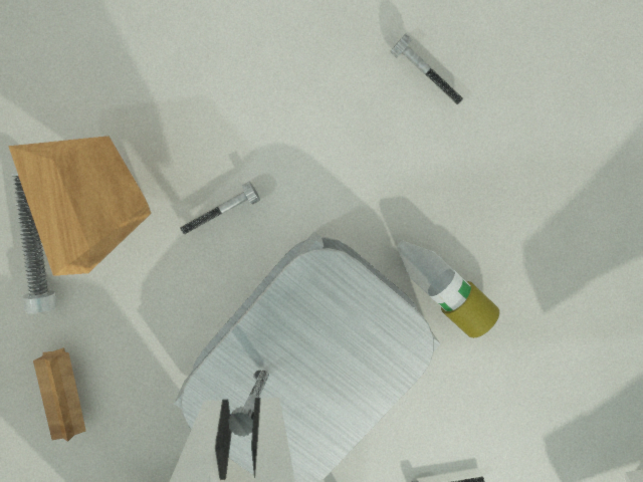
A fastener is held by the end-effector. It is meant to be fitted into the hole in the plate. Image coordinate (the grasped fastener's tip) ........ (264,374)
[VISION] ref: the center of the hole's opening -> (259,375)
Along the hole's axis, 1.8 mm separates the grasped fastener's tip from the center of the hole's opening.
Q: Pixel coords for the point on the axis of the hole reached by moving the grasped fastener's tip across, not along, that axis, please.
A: (259,378)
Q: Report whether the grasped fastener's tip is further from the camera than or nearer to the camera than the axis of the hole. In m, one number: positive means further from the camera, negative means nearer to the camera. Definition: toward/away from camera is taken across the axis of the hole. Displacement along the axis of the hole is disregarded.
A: -0.002
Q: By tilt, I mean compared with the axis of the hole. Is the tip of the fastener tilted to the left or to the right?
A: The tip is tilted to the right.
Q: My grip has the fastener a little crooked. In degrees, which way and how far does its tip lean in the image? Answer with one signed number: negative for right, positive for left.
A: -10°
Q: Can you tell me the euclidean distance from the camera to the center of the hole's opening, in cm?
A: 16.5 cm
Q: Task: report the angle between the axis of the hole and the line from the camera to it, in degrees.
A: 27°
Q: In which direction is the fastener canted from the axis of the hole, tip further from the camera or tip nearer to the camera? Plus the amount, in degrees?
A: nearer, 3°
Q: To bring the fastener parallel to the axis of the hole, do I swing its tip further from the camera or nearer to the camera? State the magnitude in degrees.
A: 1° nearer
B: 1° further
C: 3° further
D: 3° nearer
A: C
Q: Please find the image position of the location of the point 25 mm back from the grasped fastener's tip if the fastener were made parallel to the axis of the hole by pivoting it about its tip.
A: (259,418)
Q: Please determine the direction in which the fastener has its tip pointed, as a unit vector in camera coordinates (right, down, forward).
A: [0.12, -0.23, 0.97]
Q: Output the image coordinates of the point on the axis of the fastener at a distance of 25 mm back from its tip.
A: (243,419)
